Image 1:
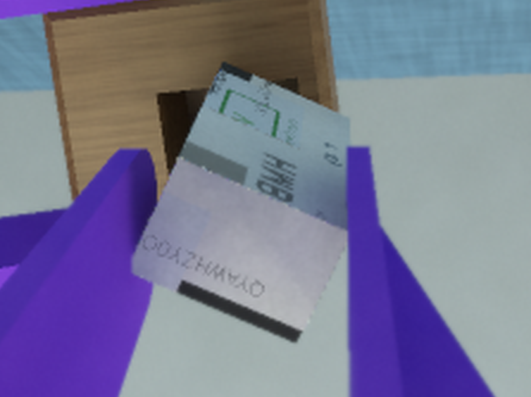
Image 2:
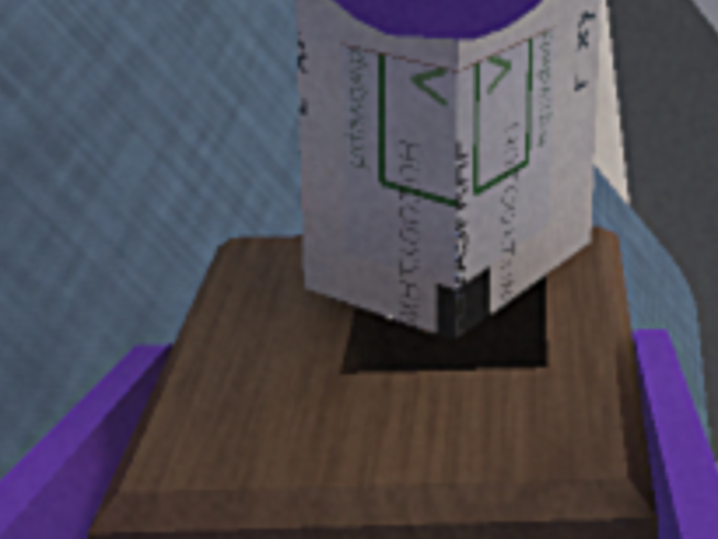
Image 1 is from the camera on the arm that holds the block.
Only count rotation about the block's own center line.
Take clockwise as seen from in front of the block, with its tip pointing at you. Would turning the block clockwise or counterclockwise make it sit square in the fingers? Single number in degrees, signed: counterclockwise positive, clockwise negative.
-26

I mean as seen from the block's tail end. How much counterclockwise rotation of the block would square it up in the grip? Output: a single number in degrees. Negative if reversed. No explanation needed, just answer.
26
